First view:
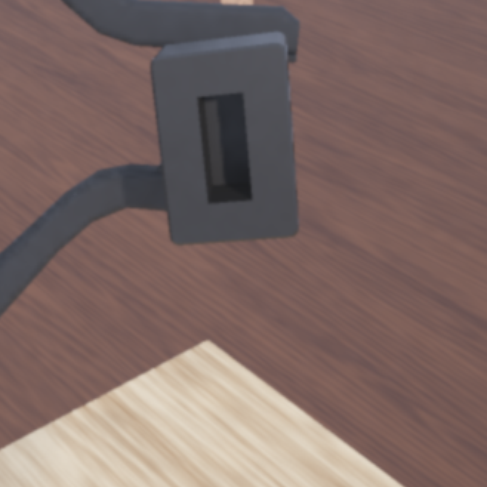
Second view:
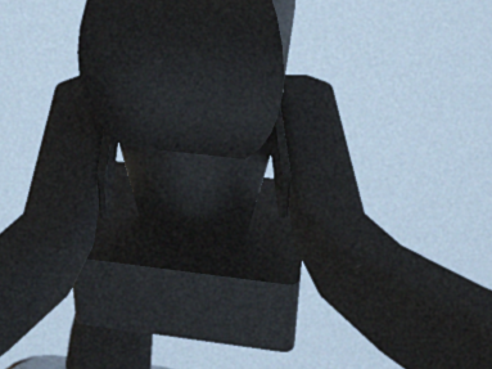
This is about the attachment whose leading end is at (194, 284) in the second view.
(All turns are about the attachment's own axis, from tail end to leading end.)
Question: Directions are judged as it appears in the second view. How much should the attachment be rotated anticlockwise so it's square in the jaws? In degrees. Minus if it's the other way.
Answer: 10

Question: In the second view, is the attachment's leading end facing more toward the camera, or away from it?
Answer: away

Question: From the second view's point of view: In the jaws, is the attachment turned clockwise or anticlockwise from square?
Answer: clockwise

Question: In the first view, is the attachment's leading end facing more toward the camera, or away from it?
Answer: toward

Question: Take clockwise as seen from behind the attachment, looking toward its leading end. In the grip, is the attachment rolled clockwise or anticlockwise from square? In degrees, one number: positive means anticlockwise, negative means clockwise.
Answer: -10

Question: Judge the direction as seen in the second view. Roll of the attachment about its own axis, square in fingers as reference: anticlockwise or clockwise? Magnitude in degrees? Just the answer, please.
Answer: clockwise, 10 deg
